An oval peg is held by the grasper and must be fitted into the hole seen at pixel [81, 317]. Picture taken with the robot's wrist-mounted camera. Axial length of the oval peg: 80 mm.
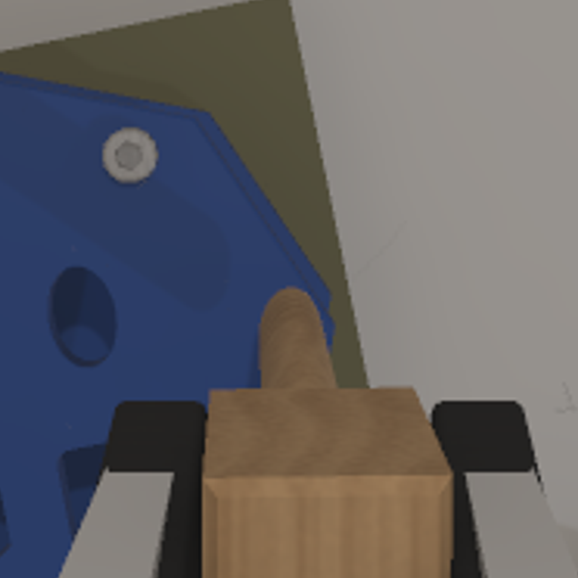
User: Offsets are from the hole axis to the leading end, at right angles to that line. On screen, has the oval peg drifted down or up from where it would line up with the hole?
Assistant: Down
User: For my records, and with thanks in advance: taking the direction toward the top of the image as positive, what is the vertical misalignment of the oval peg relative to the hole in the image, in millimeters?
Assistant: -1 mm
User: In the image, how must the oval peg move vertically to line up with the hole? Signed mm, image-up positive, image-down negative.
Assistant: +1 mm
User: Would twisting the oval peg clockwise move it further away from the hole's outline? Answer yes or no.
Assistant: Yes
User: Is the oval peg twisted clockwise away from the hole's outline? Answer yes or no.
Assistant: Yes
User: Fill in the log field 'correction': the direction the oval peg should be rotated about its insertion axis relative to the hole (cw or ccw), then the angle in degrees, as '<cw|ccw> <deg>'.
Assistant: ccw 11.6
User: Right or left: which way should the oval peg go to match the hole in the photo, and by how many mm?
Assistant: Left, 26 mm
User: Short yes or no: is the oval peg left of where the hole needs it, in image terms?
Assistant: No
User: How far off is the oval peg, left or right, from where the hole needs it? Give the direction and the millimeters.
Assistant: 26 mm right
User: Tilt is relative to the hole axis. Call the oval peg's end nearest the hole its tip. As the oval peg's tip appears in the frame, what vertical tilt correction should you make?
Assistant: Tip tilted down
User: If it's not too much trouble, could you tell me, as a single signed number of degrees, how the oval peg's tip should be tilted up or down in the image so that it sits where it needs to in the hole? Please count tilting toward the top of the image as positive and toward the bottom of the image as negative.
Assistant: -2.5°
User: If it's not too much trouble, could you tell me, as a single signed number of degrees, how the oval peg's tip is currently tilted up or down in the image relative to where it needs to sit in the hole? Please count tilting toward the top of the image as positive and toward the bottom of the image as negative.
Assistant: +2.5°
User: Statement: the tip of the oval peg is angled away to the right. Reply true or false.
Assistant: false
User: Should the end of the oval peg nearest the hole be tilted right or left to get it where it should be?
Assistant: right
